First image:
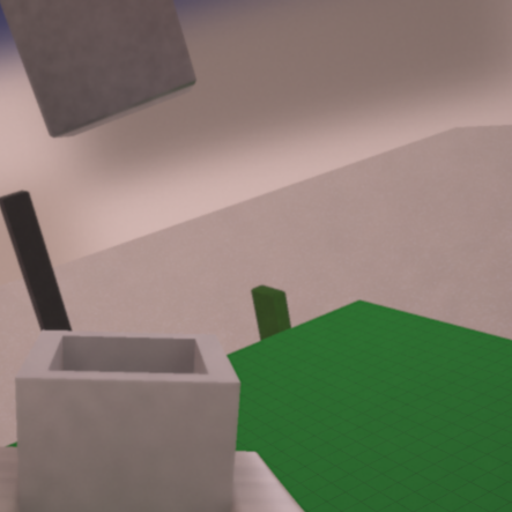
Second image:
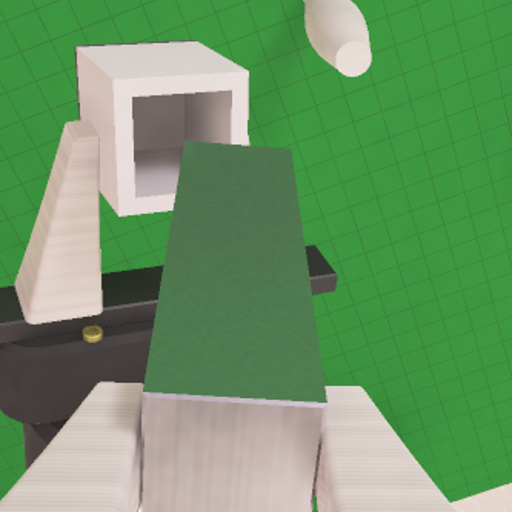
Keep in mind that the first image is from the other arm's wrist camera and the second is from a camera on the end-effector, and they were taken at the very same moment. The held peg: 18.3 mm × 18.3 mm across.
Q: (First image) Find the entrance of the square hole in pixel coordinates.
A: (128, 353)

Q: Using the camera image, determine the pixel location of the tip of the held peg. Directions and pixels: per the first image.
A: (127, 113)

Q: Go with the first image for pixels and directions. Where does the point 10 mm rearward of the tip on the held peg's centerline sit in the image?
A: (99, 30)

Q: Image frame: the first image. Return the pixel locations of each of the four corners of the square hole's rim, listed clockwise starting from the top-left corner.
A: (62, 335), (195, 338), (208, 374), (47, 370)

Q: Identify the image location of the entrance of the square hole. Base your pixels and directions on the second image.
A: (183, 144)

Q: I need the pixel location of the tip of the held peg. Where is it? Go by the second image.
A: (234, 193)

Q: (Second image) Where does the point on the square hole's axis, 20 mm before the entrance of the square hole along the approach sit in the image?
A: (216, 173)

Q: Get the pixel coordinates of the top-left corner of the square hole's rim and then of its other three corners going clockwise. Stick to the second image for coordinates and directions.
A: (131, 96), (231, 90), (230, 187), (135, 198)

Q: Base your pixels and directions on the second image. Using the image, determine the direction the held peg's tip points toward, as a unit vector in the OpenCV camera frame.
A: [-0.03, -0.46, 0.89]

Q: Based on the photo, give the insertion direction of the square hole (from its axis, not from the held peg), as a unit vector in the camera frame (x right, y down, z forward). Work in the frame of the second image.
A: [-0.39, -0.41, 0.83]

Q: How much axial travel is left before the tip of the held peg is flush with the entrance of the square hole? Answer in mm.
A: 31.8 mm

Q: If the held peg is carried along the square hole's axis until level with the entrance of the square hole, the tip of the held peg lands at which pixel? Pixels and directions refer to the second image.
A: (179, 144)

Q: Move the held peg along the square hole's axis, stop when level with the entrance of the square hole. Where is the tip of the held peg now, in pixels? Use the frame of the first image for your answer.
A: (122, 352)

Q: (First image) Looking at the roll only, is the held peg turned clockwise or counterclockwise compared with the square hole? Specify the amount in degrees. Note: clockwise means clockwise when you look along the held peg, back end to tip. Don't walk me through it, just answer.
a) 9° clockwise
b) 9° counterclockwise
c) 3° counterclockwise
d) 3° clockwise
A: d

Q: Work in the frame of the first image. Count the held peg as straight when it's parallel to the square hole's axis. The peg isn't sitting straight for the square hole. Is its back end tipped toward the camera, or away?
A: Toward

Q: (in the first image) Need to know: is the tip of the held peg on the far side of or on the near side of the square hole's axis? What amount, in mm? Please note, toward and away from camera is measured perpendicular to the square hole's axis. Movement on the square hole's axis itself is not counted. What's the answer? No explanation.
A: 0.1 mm to the far side

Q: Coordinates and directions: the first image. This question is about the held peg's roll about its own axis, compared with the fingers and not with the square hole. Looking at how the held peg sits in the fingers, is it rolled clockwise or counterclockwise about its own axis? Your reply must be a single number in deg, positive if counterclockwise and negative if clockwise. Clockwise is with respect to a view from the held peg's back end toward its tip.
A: -3

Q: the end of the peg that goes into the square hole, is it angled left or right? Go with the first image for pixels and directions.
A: right

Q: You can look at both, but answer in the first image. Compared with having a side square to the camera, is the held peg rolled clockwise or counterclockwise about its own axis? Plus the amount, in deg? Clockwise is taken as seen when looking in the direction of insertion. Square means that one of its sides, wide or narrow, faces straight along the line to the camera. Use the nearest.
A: 2° clockwise
